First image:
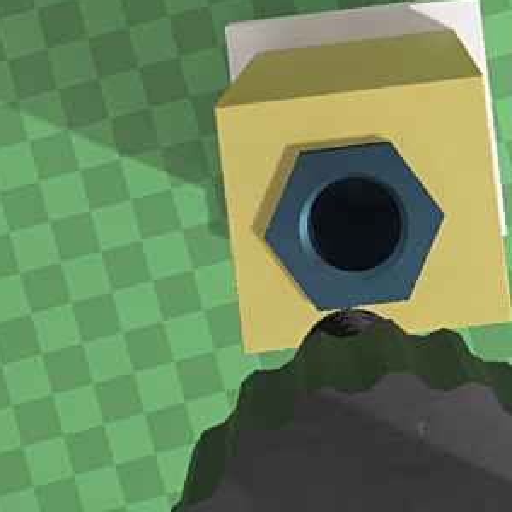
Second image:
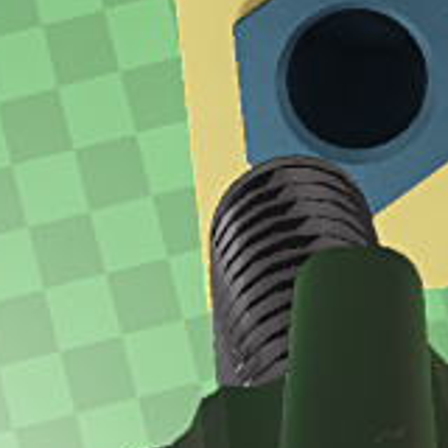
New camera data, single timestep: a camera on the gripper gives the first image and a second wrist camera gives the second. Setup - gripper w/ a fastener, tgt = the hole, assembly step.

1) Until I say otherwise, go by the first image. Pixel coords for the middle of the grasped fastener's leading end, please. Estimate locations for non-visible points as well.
x=350, y=366

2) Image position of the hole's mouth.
x=354, y=227

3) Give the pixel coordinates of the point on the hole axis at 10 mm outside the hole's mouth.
x=353, y=246

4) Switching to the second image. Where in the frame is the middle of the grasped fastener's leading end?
x=289, y=228

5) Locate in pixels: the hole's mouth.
x=356, y=83

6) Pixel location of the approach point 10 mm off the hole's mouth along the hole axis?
x=356, y=113

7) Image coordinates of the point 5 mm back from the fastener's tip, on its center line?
x=294, y=255

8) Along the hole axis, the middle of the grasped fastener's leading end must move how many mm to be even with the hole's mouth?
40 mm

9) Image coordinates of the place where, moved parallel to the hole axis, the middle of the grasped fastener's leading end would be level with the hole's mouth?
x=304, y=84

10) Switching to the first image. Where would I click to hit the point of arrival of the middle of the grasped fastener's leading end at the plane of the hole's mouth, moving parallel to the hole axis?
x=355, y=262

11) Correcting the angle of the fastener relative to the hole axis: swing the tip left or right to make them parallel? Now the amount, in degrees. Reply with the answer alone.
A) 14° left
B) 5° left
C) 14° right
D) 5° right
D

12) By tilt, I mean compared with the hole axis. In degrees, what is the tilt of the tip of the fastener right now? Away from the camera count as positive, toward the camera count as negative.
+10°

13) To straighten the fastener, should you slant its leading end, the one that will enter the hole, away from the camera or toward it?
toward

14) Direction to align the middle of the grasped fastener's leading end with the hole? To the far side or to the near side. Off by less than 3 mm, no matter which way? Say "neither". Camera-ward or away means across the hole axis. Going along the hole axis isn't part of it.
Near side

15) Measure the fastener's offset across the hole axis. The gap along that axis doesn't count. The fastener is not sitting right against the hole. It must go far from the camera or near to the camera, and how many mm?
Near to the camera, by 8 mm.
